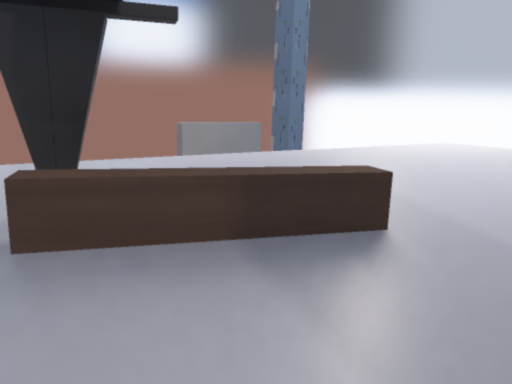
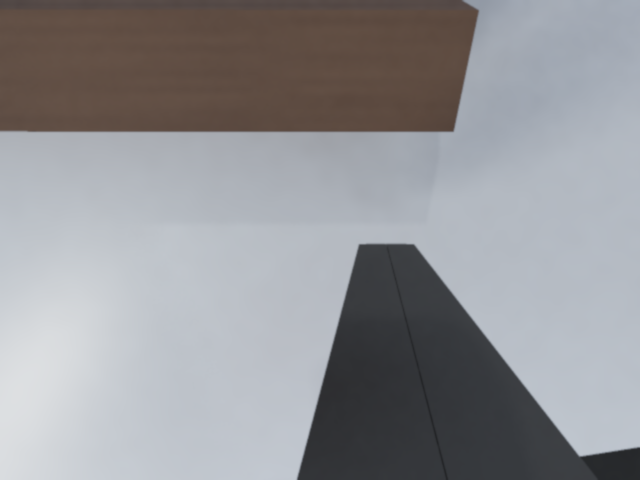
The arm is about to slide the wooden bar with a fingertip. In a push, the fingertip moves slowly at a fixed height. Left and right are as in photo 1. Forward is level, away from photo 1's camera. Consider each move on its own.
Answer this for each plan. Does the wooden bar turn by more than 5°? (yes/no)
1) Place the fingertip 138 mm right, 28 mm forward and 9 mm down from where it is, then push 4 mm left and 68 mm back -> yes
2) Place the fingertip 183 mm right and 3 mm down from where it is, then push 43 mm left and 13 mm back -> no
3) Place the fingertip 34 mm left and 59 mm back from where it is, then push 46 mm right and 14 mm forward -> no
